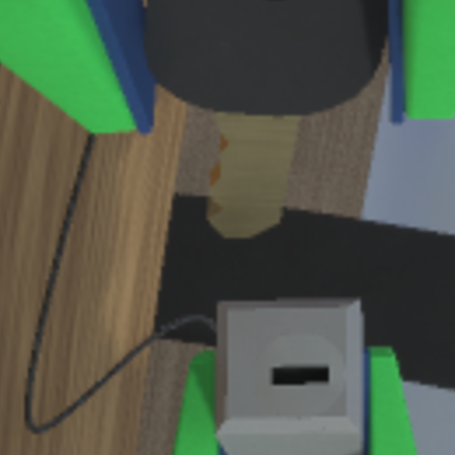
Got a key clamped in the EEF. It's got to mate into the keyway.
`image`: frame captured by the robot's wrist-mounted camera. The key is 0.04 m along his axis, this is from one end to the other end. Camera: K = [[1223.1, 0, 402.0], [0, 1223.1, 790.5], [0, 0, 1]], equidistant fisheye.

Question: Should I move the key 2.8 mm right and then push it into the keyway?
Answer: No. Swing the key's back end 15 degrees left and 15 degrees closer to the camera, pivoting on its tip. Then make that move, and slide it straight in.

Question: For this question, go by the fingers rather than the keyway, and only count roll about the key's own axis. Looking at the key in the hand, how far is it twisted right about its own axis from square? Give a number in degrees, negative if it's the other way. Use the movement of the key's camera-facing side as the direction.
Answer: 2
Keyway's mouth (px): (300, 375)
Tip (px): (236, 228)
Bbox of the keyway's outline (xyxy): [271, 365, 328, 384]
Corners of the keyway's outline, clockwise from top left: (271, 366), (328, 365), (328, 383), (271, 384)
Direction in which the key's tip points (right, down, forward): [-0.19, 0.22, 0.95]
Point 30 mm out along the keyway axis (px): (286, 320)
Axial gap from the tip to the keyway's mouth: 68.0 mm
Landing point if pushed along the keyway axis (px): (284, 382)
